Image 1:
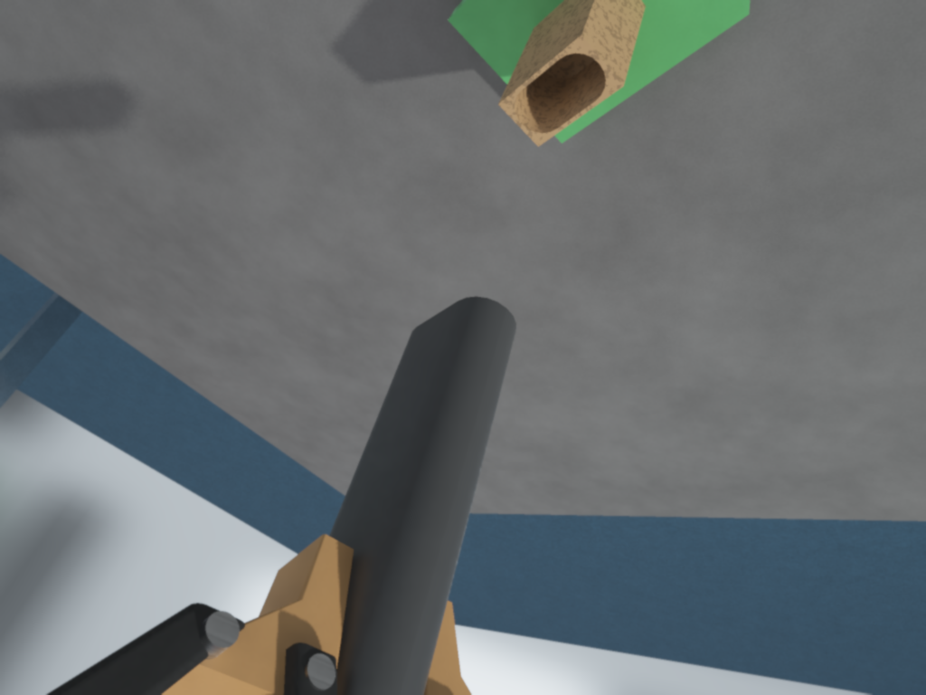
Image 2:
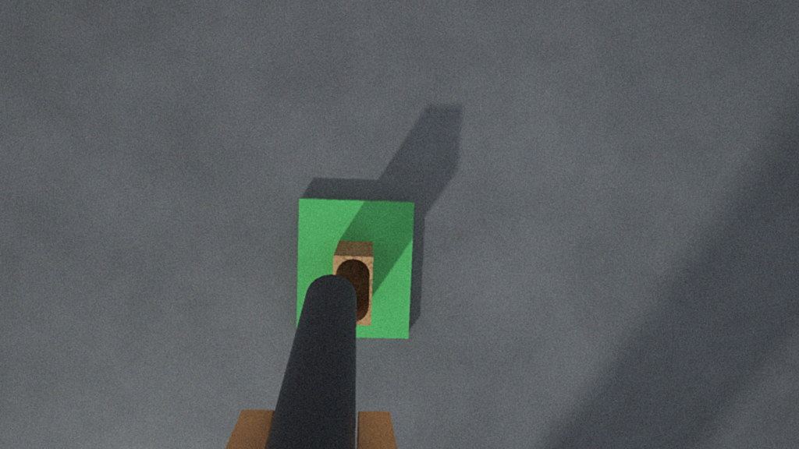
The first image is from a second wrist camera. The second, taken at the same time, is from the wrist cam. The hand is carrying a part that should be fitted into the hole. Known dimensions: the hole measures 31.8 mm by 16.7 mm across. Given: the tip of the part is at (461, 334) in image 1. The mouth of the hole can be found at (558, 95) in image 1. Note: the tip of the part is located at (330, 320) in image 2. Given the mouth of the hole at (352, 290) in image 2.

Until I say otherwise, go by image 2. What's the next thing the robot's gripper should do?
Swing the part's tail end 6° up in the image, pivoting on its tip. Move the part 4 mm right and 12 mm down in the image. Then guide it straight in.
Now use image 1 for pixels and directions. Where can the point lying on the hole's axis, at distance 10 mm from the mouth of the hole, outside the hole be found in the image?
(551, 114)
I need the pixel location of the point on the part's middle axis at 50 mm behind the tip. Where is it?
(399, 520)
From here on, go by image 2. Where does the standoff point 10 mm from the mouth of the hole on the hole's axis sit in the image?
(351, 296)
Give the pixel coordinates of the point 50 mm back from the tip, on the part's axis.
(319, 407)
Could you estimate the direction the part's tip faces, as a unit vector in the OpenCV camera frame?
[-0.08, -0.23, 0.97]
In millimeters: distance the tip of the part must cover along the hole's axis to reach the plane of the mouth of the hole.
87 mm
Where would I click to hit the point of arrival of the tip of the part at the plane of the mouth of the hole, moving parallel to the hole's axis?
(343, 267)
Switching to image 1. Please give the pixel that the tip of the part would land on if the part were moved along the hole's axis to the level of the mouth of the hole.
(540, 127)
